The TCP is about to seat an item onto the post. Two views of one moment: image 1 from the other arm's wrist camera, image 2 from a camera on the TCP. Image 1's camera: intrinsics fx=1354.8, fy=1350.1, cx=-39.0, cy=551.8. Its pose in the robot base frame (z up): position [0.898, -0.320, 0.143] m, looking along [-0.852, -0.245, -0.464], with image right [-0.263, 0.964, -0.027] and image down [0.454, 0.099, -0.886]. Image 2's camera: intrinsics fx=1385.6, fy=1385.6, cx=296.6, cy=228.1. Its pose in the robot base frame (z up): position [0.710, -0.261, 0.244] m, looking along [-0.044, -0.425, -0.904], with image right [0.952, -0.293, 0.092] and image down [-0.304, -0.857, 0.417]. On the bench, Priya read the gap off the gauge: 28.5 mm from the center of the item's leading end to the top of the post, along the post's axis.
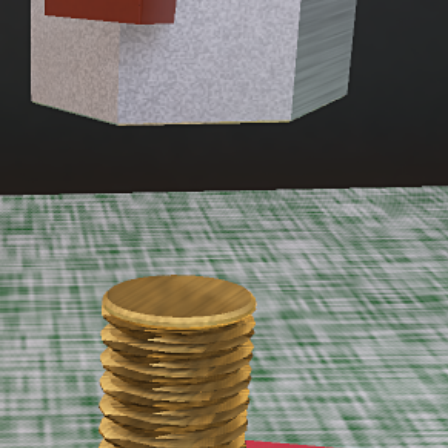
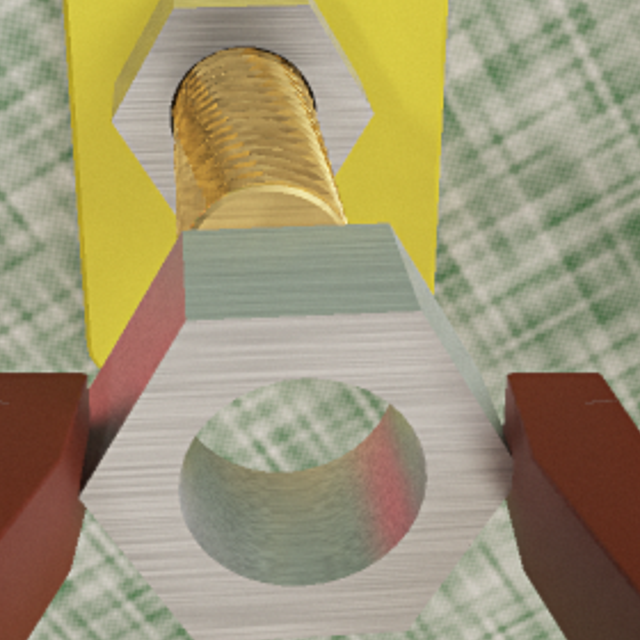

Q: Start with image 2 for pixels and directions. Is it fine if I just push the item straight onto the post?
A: Yes. It's lined up and straight, so push it straight on.
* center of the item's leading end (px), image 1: (188, 99)
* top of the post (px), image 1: (178, 295)
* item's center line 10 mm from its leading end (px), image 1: (191, 24)
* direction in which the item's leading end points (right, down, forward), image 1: [0.03, 0.89, 0.46]
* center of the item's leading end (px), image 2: (286, 380)
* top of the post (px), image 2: (268, 267)
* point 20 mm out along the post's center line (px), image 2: (280, 342)
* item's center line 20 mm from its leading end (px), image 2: (303, 483)
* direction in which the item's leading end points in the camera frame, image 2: [-0.09, -0.42, 0.90]
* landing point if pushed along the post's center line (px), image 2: (267, 268)
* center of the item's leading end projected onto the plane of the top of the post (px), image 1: (178, 295)
